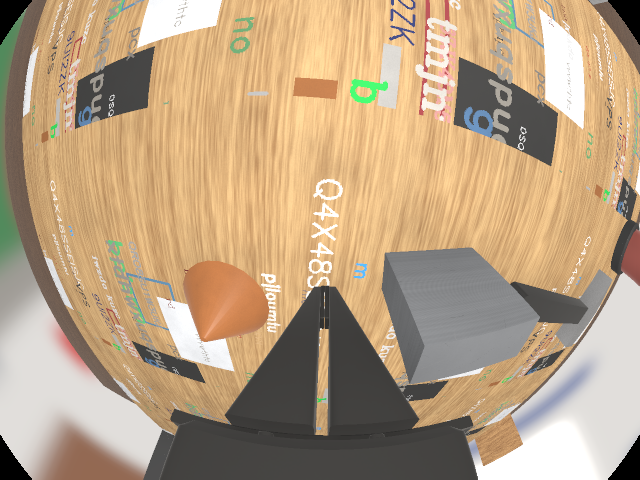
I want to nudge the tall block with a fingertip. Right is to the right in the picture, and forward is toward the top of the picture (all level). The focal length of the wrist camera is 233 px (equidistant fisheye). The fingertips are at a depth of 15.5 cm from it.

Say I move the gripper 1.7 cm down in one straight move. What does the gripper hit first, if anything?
The table
